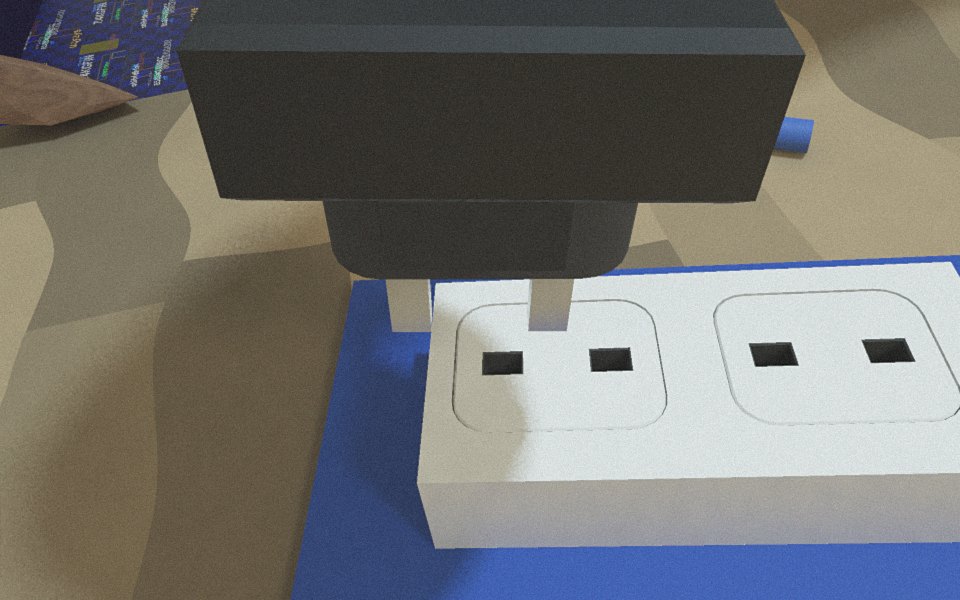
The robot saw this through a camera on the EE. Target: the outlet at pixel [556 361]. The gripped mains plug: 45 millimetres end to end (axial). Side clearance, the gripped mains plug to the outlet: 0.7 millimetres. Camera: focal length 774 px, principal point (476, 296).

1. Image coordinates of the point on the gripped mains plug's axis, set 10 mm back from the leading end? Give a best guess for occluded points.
(479, 283)
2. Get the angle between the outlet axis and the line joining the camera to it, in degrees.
39 degrees
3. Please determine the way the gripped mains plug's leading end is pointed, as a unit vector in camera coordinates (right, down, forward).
[0.00, 0.65, 0.76]
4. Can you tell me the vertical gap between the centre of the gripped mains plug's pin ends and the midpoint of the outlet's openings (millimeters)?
29.7 mm
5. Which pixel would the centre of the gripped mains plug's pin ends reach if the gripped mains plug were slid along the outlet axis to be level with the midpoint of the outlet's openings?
(493, 427)
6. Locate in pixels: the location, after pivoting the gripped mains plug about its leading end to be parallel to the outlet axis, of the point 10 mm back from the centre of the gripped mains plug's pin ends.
(474, 281)
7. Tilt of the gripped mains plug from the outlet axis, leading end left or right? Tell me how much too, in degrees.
left, 5 degrees
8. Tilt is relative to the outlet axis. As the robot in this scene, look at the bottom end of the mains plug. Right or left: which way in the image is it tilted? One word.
left
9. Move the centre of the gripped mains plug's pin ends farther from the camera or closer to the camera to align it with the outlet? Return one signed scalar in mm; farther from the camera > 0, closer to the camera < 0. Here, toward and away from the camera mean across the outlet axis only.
15.1
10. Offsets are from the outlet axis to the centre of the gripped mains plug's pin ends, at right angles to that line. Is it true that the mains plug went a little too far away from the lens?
No
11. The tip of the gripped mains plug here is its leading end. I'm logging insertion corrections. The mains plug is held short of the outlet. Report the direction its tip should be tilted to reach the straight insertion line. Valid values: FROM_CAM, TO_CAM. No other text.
TO_CAM
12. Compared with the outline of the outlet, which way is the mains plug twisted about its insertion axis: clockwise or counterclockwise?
It's twisted counterclockwise.
